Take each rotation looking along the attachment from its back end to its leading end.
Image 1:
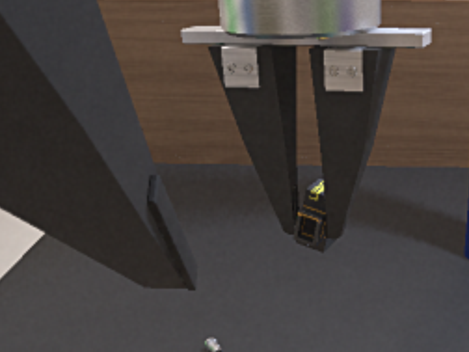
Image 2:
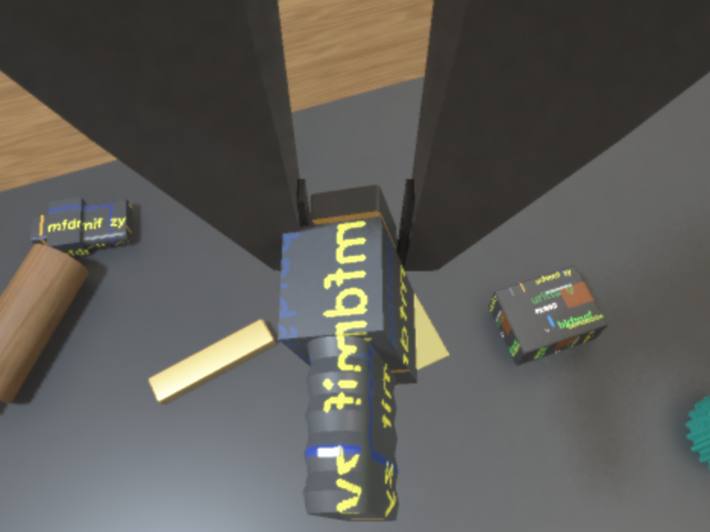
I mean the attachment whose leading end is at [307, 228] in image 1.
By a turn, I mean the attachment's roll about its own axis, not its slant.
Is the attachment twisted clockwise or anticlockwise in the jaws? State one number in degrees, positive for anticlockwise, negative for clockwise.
15
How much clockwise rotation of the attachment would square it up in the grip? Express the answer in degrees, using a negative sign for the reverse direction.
15
